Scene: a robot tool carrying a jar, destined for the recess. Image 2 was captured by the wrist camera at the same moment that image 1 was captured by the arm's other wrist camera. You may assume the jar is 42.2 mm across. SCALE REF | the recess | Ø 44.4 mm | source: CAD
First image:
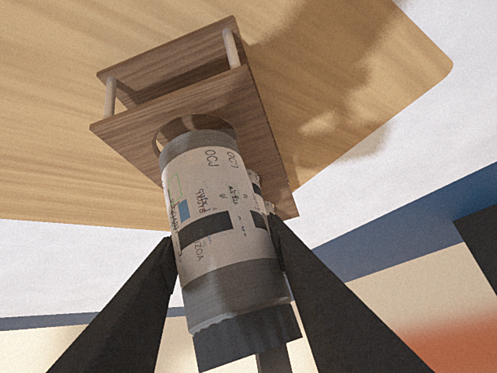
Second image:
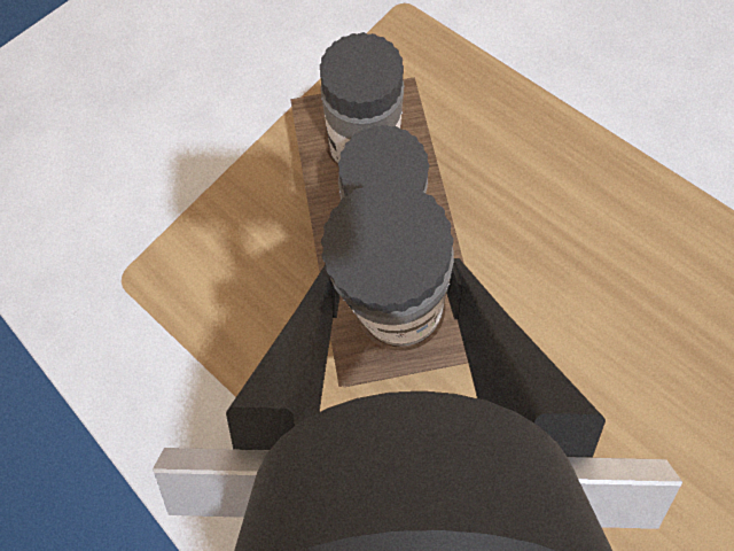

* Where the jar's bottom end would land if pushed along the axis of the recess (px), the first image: [197, 143]
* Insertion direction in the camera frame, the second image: [0.02, 0.26, 0.96]
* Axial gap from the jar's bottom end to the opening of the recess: 7.7 mm
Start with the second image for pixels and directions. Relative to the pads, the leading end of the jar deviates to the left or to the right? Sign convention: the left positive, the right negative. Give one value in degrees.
-6
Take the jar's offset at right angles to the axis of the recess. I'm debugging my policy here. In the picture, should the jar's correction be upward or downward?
Upward
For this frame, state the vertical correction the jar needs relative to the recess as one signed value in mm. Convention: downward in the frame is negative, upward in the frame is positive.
+1.6 mm
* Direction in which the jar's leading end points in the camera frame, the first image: [-0.29, -0.82, 0.49]
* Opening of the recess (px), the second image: [400, 305]
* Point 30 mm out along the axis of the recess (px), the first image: [203, 191]
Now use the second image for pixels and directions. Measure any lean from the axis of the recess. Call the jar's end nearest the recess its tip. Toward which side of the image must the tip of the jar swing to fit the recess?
Left
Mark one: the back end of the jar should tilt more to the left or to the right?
right
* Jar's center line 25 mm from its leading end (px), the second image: [398, 294]
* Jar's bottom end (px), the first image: [198, 155]
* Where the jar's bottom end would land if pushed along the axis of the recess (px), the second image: [400, 308]
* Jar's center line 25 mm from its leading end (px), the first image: [209, 193]
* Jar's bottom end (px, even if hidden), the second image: [401, 305]
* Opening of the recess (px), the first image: [197, 145]
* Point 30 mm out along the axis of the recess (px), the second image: [404, 293]
